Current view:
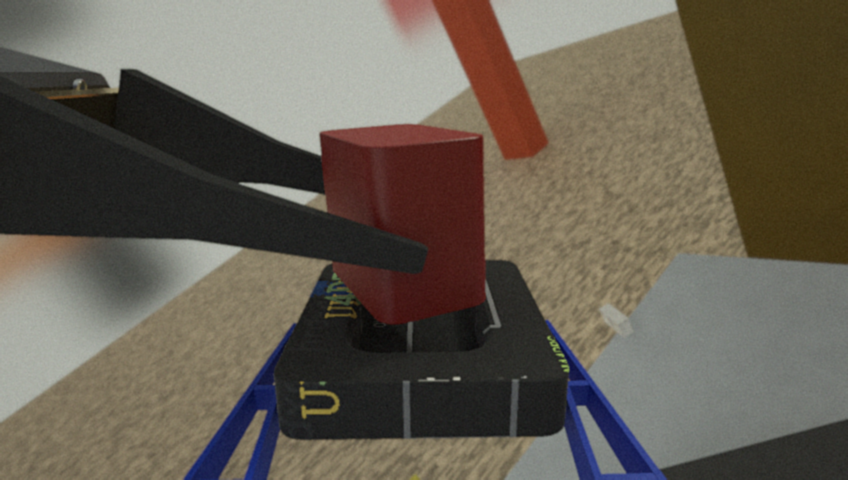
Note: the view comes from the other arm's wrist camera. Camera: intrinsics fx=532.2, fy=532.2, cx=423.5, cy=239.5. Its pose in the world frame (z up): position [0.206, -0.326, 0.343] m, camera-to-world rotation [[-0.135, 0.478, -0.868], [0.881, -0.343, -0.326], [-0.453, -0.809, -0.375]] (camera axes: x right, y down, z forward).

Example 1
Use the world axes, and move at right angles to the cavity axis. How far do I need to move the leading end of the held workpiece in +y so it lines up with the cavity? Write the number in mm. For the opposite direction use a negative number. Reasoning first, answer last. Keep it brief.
Move right ≈ 4.6 mm, along [-0.17, 0.88, -0.45]
Move away from the camera ≈ 2.5 mm, along [-0.97, -0.23, -0.10]
y: 4.6 × 0.88 + 2.5 × -0.23 = 3.5 mm
=> 3.5
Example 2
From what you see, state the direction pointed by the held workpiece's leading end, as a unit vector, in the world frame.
[0.19, -0.38, -0.90]
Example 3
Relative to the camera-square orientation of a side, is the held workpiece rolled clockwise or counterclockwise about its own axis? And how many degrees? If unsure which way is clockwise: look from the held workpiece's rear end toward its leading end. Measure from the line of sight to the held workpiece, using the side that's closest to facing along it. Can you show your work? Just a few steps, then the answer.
Across its leading end, its midline runs from (352,293) to (450,272)
Square to the camera, that would run from (350,286) to (455,279)
So it's rolled about 21° counterclockwise
=> Counterclockwise, 21°
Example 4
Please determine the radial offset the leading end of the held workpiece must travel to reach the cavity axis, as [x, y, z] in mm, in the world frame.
[-3.2, 3.4, -2.3]
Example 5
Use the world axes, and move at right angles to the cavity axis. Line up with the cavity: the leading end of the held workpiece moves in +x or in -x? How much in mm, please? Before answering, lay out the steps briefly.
Move right ≈ 4.6 mm, along [-0.17, 0.88, -0.45]
Move away from the camera ≈ 2.5 mm, along [-0.97, -0.23, -0.10]
x: 4.6 × -0.17 + 2.5 × -0.97 = -3.2 mm
=> -x, 3.2 mm
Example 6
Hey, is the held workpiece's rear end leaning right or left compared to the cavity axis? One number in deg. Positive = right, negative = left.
-2
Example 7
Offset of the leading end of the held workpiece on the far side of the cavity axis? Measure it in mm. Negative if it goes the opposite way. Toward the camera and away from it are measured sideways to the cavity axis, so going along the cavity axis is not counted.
-2.5
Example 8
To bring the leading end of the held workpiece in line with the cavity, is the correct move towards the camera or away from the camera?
Away
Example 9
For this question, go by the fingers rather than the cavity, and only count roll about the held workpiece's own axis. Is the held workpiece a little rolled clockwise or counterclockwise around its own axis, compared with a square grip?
Counterclockwise
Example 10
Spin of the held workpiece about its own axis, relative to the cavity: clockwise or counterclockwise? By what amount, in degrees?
Counterclockwise, 24°
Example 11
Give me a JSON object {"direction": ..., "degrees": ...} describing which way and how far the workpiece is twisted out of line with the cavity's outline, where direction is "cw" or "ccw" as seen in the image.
{"direction": "ccw", "degrees": 24}
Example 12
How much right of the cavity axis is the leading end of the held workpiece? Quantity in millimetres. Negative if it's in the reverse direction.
-4.6
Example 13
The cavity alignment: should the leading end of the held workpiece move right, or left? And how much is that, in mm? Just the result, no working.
Right, 4.6 mm
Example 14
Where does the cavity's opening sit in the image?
(418,303)
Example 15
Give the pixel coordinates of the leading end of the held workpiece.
(403,282)
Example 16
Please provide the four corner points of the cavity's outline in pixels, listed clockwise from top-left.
(367,271), (469,270), (489,347), (347,349)
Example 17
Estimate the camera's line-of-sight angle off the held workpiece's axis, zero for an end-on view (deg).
68°
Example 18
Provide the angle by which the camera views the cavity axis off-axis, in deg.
66°
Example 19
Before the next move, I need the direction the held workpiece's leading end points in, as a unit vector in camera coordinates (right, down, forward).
[0.05, 0.95, 0.30]
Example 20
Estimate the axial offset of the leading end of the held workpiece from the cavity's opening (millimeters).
8.2 mm
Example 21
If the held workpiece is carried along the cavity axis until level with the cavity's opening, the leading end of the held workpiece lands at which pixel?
(403,307)
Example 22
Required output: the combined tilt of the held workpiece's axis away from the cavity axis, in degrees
2°
